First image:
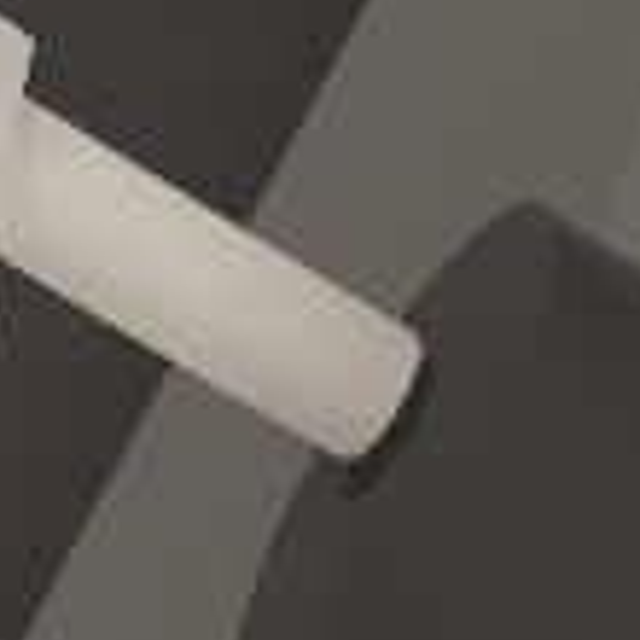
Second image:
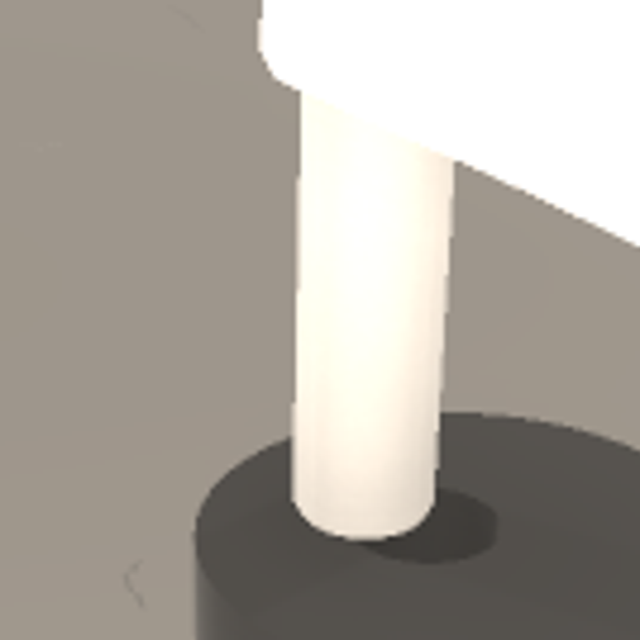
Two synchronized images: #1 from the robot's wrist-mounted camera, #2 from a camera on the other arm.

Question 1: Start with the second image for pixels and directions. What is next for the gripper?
Move the held sample tube 5 mm right and 2 mm towards the camera. Then slide it straight in.
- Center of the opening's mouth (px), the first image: (387, 430)
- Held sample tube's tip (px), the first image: (384, 399)
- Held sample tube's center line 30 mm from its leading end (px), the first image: (38, 193)
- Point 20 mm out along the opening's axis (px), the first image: (149, 290)
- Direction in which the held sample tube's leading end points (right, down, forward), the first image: [0.84, 0.52, 0.12]
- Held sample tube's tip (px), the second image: (362, 506)
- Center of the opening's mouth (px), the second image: (424, 524)
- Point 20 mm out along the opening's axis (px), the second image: (438, 283)
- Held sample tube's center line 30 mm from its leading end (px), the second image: (378, 135)
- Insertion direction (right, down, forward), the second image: [-0.01, 0.81, 0.58]
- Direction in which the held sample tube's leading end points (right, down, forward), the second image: [-0.01, 0.81, 0.58]
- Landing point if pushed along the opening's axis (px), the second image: (362, 508)
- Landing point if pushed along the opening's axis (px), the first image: (386, 400)
